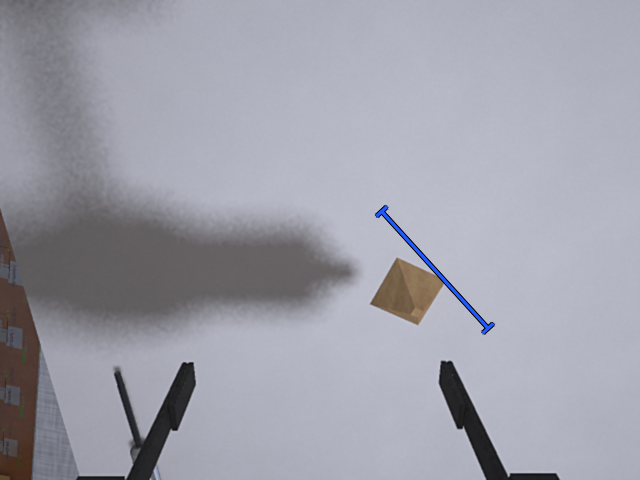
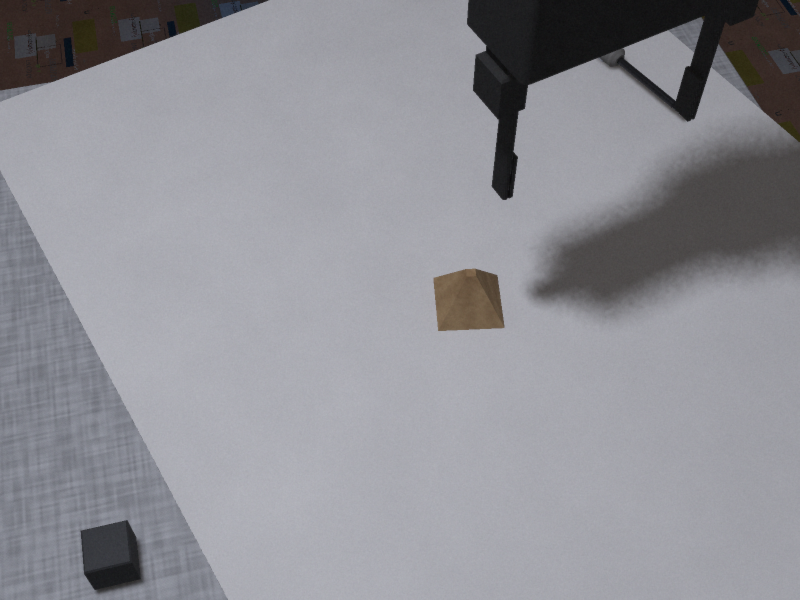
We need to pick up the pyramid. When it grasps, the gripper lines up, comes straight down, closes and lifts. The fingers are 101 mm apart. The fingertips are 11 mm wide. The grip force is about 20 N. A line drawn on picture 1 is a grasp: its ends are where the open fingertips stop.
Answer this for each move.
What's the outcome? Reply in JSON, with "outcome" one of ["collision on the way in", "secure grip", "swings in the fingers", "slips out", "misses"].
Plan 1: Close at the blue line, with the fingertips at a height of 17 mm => {"outcome": "misses"}
